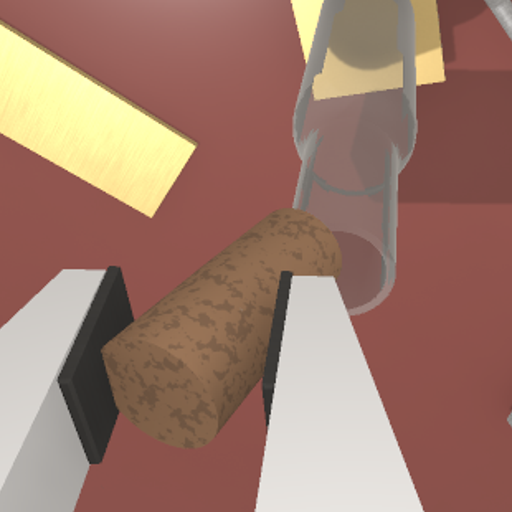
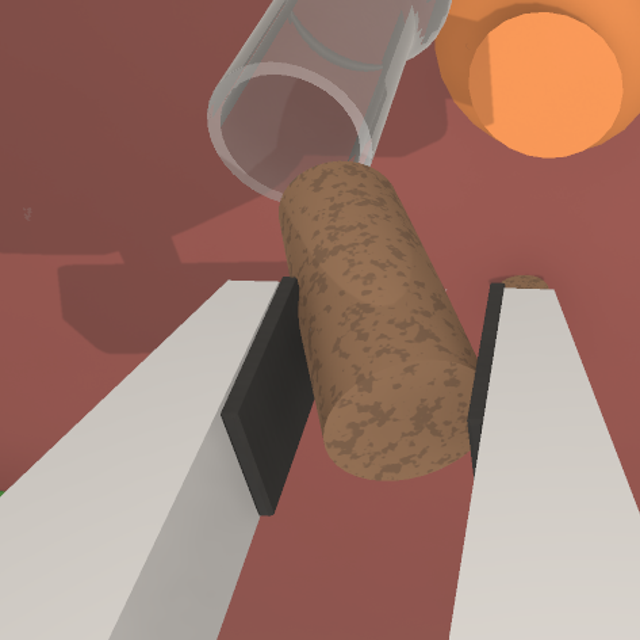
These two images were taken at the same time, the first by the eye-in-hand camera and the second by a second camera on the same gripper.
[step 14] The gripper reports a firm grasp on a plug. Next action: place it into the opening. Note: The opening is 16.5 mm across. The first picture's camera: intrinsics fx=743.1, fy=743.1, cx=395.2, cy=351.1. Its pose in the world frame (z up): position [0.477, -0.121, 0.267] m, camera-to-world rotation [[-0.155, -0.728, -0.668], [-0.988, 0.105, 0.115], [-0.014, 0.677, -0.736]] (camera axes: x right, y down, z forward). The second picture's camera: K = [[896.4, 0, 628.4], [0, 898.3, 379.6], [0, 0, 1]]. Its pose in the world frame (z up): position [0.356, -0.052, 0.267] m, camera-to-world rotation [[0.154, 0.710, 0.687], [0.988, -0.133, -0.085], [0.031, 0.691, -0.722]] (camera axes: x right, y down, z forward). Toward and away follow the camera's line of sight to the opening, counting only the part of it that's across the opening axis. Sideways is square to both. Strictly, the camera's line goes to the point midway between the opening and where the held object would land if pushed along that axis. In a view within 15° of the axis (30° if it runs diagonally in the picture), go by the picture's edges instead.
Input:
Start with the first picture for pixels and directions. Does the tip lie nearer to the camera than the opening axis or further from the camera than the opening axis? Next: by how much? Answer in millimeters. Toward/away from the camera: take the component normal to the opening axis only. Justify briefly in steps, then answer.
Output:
The first picture: tip at x=300, y=250, opening at x=338, y=272
The second picture: tip at x=340, y=212, opening at x=291, y=138
Let g be the gap along the axis, d the offset away from the first picture's camera, and s the offset to the right in the first picture
s ≈ -6.6 mm
In the first picture it looks -2.6 mm out along the axis: 0.6 g + 0.8 d + 0.03 s = -2.6
In the second picture it looks 5.3 mm out along the axis: 0.55 g - 0.76 d + 0.34 s = 5.3
Solving: g = 4.7 mm, d = -6.5 mm
Final answer: nearer, 6.5 mm
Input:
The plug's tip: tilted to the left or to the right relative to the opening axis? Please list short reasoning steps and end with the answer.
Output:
Tip at x=300, y=250
30 mm back along its center line: x=190, y=362
If it were straight, that would be at x=274, y=386
The difference has a component of 88.3 px to the left
At about 7.95 px/mm, that's 88.3 / 7.95 = 11.1 mm
Its tail end leans asin(11.1 / 30) = 22° that way, so its tip points to the right
Final answer: right
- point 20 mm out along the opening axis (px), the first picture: x=328, y=352
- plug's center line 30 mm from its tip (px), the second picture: x=396, y=376
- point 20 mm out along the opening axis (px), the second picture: x=246, y=232
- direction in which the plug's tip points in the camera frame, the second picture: [-0.39, -0.68, 0.62]
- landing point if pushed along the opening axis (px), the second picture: x=347, y=192
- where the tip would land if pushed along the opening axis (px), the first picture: x=303, y=233
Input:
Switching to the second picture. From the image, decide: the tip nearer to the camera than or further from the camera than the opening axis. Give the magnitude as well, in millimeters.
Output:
further, 3.8 mm
